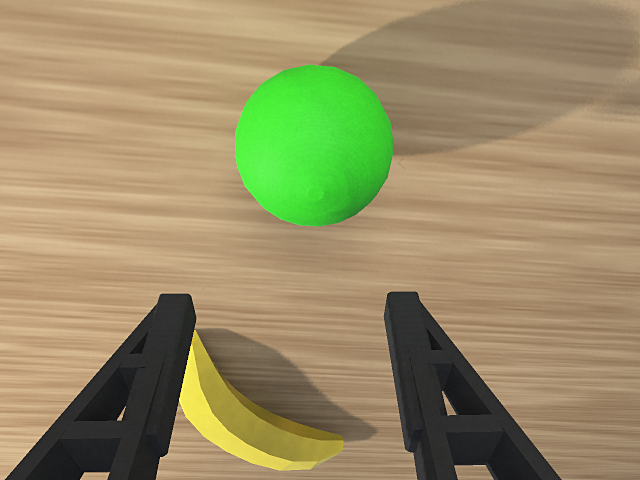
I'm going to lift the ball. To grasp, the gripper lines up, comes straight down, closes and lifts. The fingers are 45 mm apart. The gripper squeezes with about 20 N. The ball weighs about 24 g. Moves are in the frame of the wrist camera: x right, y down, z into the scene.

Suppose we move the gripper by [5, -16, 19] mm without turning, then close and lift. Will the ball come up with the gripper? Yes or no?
No
